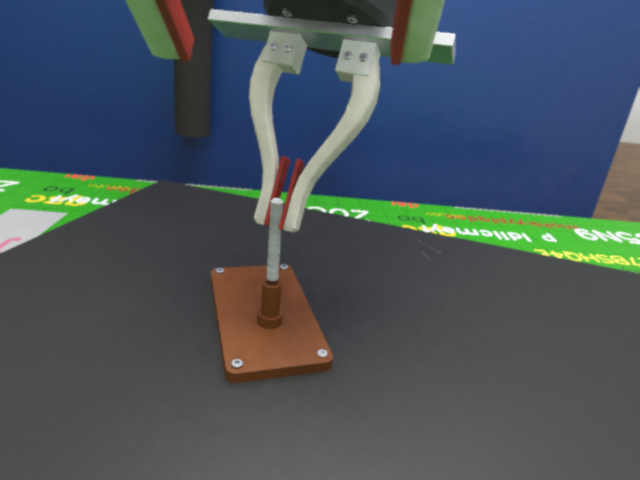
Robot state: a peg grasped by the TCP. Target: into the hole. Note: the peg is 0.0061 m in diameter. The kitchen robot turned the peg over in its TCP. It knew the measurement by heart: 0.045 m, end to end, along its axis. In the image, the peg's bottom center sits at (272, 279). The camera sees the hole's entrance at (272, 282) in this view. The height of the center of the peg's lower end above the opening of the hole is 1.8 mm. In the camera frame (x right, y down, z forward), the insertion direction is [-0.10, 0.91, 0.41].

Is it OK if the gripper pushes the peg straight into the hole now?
Yes. It's lined up and straight, so slide it straight in.
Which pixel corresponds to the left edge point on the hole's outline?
(266, 282)
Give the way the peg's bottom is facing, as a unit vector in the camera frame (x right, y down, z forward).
[-0.10, 0.91, 0.41]
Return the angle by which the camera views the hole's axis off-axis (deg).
59°
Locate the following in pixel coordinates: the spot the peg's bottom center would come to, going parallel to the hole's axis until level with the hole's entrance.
(272, 282)
